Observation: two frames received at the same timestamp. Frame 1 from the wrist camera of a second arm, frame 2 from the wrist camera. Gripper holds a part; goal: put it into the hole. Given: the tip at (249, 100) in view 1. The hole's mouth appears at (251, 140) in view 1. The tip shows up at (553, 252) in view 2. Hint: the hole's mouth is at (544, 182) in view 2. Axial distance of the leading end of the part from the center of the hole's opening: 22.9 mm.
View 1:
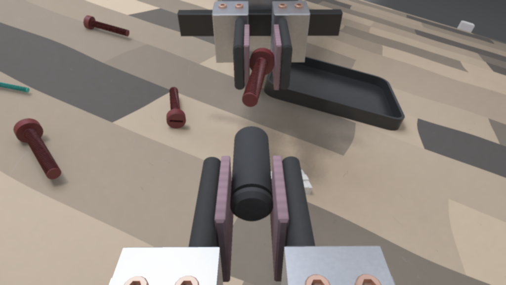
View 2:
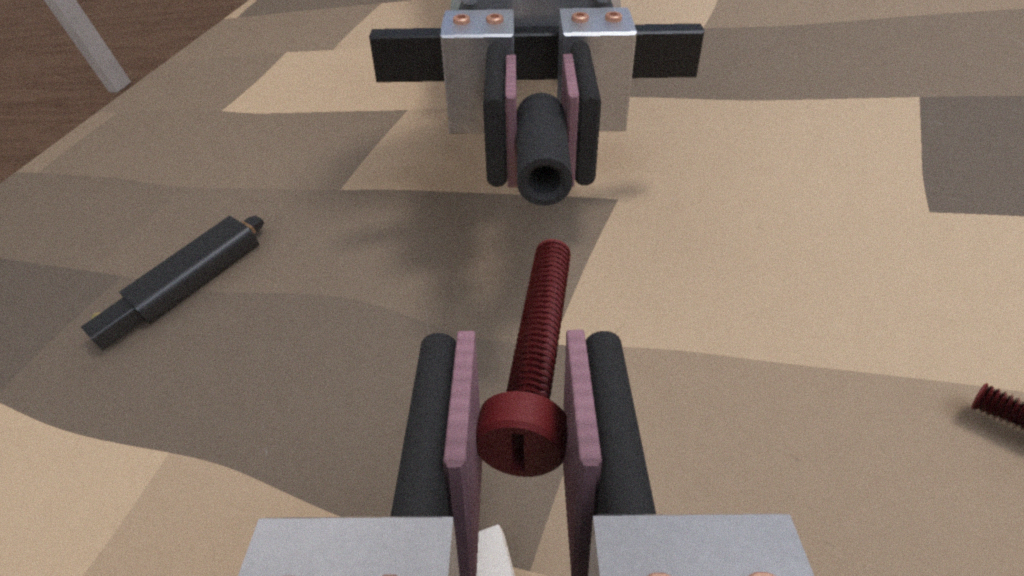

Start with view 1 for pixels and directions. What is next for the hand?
Tilt the part's back end 8.9° to the left, pivoting on its tip. Shift the part 1 mm to the right and 1 mm away from the viewer. Then slide it straight in.
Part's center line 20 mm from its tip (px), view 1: (257, 76)
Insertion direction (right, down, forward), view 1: [0.01, 0.59, -0.80]
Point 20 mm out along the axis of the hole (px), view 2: (549, 247)
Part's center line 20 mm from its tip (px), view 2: (537, 340)
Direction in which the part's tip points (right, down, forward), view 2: [0.15, -0.66, 0.73]
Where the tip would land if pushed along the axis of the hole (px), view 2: (547, 176)
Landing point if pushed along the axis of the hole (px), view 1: (249, 137)
